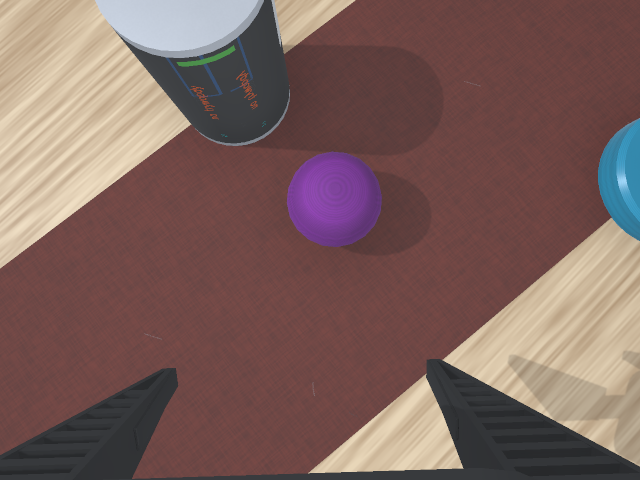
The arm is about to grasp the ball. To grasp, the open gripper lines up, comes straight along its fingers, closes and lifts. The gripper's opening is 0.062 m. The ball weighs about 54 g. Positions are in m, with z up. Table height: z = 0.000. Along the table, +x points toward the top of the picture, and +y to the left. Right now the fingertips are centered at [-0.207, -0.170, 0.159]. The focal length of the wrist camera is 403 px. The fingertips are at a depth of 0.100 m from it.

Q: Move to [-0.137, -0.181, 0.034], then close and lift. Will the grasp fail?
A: No.

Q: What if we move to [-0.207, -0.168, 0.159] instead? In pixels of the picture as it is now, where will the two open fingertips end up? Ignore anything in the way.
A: [170, 374] and [418, 366]

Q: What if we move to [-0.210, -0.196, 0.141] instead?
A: [288, 372] and [500, 365]
